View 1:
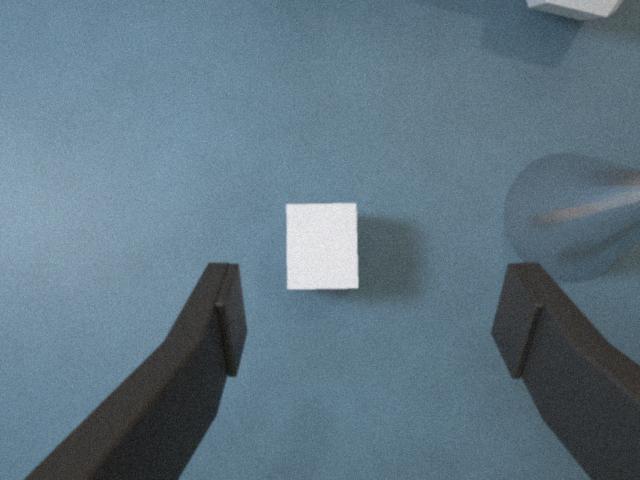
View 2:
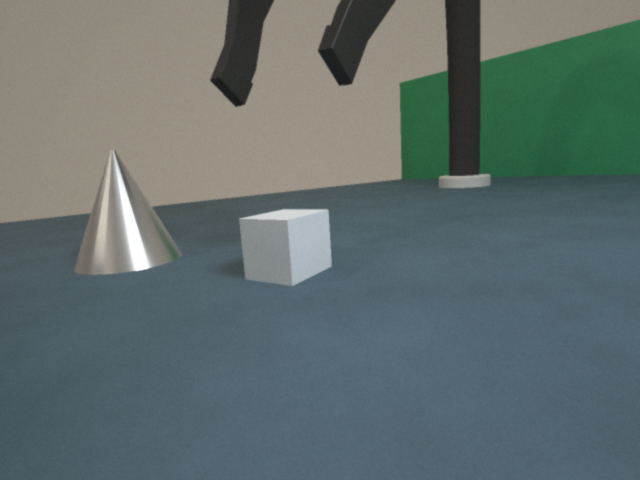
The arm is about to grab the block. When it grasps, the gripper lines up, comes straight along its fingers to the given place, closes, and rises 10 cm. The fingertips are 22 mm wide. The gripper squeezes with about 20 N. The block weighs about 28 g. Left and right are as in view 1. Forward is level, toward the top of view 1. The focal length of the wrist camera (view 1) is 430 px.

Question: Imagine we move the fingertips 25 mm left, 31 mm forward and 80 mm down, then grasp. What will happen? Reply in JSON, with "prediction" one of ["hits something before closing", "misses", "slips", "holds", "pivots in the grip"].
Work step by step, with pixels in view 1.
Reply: Open fingertips: (225, 219) and (370, 219)
Their height above the table: 18 mm
Way in: clear.
The fingers overlap it by 23 mm from their tips.
Width at the pads: 28 mm
Once gripped, the pads press on it head-on.
Weight: about 28 g
Center of mass: (322, 248)
The pads can hold that.
Answer: {"prediction": "holds"}
